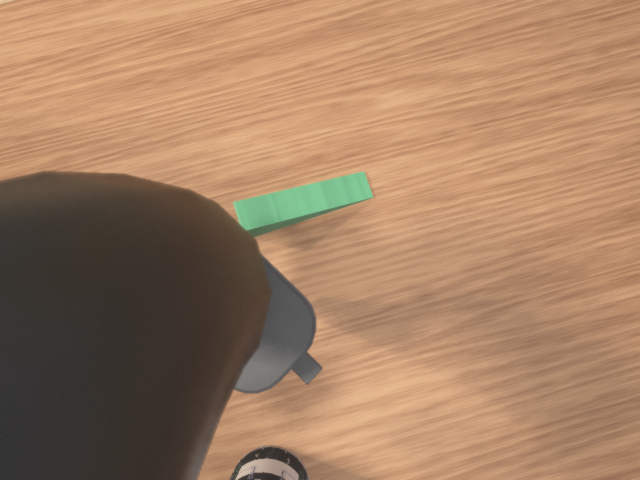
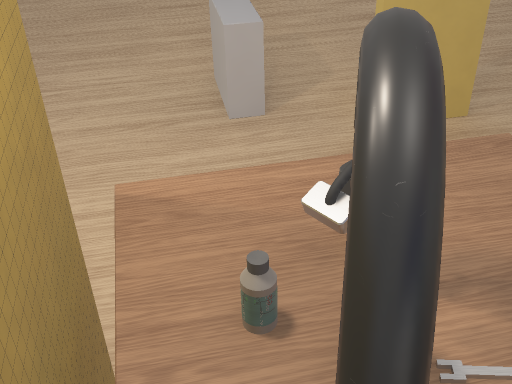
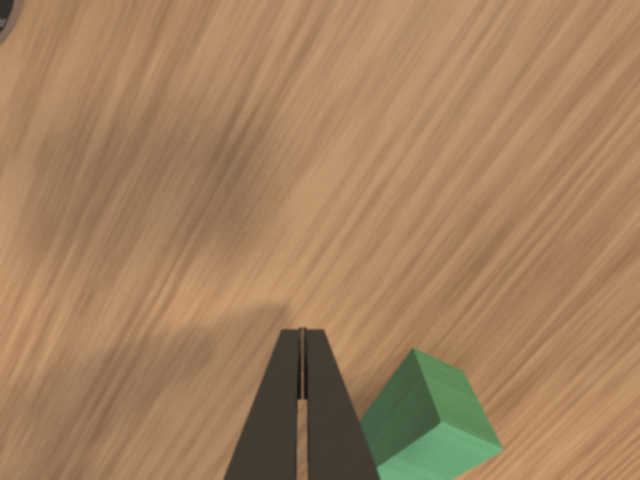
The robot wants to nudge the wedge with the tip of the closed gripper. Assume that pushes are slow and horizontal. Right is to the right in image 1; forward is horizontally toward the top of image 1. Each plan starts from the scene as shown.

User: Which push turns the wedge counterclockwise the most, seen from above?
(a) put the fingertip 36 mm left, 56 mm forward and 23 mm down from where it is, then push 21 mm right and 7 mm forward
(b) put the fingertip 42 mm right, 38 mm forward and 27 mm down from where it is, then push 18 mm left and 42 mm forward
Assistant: (b)

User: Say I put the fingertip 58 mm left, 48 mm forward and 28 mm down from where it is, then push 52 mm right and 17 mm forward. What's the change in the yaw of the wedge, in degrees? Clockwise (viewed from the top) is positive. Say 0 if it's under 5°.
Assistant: 0

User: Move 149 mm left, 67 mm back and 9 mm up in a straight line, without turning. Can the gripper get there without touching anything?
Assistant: No.
